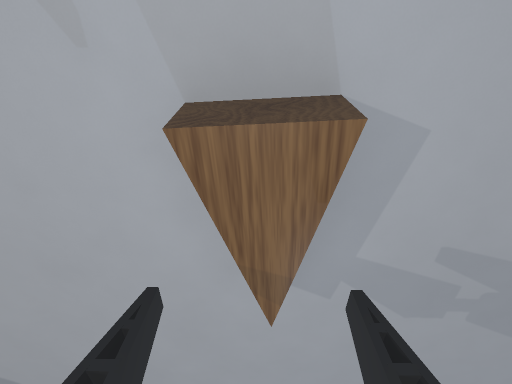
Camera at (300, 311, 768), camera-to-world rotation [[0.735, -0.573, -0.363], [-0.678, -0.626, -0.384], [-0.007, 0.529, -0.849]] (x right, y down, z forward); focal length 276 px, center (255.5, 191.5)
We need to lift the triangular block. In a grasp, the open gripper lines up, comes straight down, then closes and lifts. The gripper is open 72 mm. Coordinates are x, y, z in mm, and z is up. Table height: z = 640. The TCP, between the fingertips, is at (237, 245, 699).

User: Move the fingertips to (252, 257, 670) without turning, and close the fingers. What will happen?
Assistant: It's held firmly, and lifts cleanly.

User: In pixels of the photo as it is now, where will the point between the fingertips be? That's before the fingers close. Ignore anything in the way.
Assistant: (262, 214)
